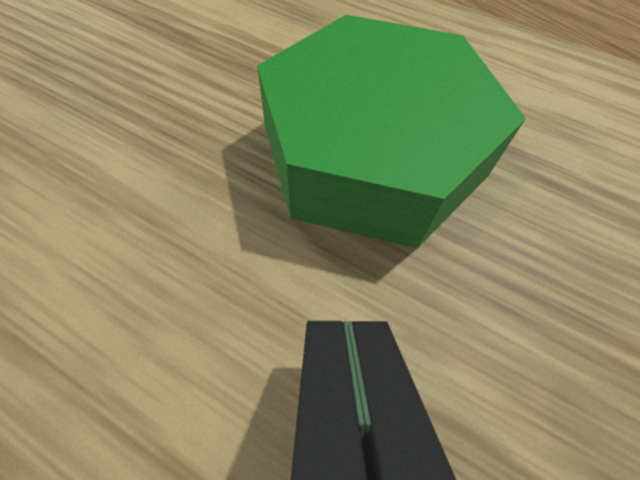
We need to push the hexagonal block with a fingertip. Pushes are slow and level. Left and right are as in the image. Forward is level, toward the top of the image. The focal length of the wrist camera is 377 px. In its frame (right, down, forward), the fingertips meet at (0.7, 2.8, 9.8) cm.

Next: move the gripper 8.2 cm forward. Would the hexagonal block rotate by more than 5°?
Yes.

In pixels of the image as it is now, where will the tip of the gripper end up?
(337, 120)

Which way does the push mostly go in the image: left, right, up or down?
up

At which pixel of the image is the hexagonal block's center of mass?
(379, 124)

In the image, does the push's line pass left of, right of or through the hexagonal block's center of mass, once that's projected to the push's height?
Left of it
